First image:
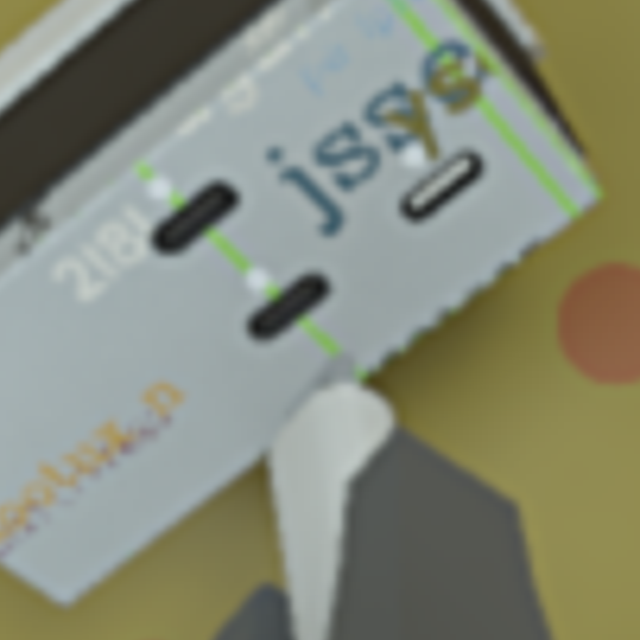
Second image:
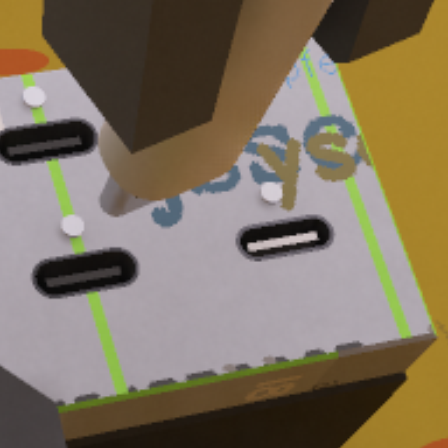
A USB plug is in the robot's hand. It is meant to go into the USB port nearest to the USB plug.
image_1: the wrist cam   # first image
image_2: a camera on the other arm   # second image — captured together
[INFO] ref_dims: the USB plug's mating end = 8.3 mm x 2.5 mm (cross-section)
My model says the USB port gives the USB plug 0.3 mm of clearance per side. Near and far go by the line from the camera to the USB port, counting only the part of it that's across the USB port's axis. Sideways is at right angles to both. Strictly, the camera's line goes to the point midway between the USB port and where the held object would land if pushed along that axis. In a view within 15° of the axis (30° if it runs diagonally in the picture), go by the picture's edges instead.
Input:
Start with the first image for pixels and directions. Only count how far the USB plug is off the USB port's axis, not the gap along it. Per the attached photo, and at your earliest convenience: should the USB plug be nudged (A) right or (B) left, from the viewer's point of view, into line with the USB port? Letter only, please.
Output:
B
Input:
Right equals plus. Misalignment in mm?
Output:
1.4 mm
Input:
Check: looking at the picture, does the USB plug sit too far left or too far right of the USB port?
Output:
Too far right
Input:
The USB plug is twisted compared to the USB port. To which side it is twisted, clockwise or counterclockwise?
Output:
Counterclockwise
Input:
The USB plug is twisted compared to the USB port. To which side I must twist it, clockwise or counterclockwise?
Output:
Clockwise
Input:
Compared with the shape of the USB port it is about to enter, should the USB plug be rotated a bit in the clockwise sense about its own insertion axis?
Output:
Yes
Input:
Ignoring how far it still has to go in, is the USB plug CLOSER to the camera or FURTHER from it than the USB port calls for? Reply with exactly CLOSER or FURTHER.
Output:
CLOSER
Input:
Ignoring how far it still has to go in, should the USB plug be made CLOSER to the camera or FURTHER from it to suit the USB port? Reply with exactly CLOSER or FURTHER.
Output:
FURTHER
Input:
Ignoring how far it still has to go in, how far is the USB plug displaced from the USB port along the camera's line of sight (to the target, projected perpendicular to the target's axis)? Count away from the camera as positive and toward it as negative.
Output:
-0.9 mm
